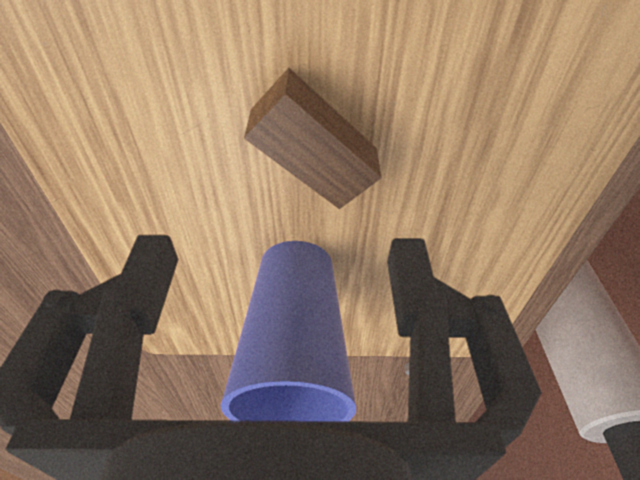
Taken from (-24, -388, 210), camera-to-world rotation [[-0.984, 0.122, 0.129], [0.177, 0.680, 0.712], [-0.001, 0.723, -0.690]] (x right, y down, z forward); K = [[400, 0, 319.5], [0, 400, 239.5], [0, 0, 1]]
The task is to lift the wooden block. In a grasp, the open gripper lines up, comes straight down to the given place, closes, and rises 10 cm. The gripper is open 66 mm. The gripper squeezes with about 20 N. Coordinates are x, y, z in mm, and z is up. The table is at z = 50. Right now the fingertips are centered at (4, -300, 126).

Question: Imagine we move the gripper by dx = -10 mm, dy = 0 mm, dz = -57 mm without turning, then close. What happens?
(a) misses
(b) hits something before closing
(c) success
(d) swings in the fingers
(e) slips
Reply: c

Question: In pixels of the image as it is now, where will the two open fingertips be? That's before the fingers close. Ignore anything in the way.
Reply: (234, 141) and (397, 144)

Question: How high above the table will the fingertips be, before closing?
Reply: 19 mm
